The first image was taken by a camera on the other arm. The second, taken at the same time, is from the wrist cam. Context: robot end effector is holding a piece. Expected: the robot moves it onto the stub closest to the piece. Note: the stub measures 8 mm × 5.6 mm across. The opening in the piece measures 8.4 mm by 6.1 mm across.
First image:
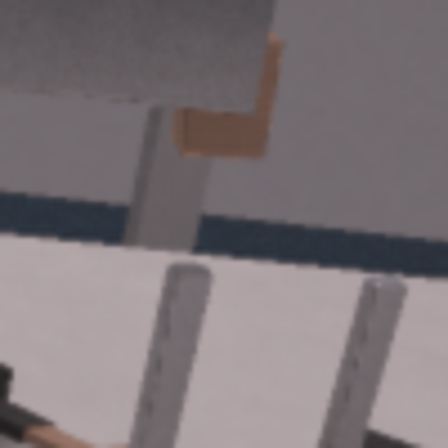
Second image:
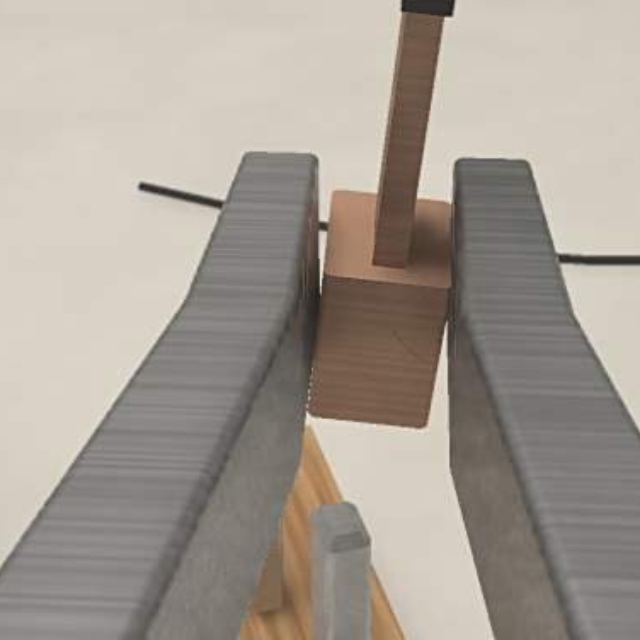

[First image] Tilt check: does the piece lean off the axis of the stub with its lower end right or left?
Right
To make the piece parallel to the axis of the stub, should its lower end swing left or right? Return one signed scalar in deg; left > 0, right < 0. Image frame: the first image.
4
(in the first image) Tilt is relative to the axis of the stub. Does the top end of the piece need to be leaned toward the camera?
No
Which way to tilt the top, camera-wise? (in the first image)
Away from the camera.
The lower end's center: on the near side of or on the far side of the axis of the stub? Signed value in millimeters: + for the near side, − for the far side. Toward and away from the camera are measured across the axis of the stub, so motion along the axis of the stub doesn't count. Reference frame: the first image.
3
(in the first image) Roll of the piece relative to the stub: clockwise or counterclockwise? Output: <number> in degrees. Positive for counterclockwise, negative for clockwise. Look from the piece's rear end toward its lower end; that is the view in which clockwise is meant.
-19
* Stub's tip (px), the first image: (191, 264)
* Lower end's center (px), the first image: (216, 148)
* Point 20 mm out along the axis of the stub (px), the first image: (216, 150)
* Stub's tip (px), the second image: (340, 518)
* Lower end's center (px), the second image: (369, 377)
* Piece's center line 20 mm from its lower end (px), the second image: (391, 225)
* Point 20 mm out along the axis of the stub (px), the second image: (339, 376)
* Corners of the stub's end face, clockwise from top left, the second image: (320, 505), (346, 500), (360, 531), (333, 537)
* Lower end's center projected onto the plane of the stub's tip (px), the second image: (368, 525)
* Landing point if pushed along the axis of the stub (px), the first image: (190, 267)
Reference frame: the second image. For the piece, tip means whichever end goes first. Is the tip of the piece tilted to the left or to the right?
The tip is tilted to the left.
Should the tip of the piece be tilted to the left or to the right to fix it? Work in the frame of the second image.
The tip should be tilted to the right.
